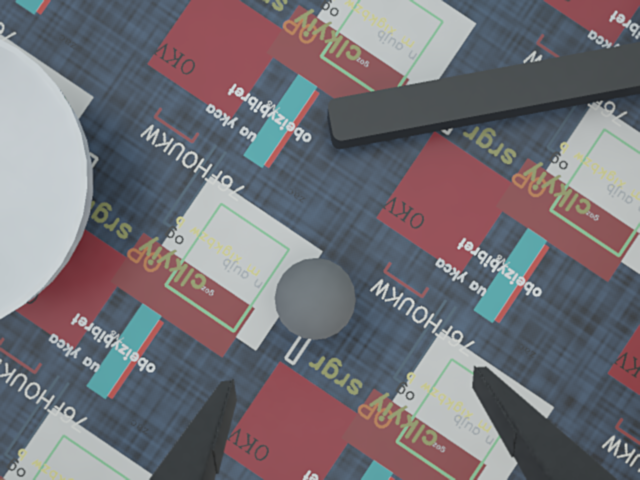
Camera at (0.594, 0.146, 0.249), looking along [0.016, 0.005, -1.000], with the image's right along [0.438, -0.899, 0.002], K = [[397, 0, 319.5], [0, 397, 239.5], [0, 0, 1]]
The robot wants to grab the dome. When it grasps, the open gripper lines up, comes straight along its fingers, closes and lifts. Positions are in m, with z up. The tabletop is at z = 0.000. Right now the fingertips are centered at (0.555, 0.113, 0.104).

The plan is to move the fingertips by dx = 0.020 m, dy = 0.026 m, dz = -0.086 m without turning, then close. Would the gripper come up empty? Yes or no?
Yes

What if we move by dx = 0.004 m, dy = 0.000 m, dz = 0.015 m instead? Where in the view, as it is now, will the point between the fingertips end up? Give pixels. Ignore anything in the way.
(362, 388)

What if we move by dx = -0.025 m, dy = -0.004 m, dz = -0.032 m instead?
(331, 412)
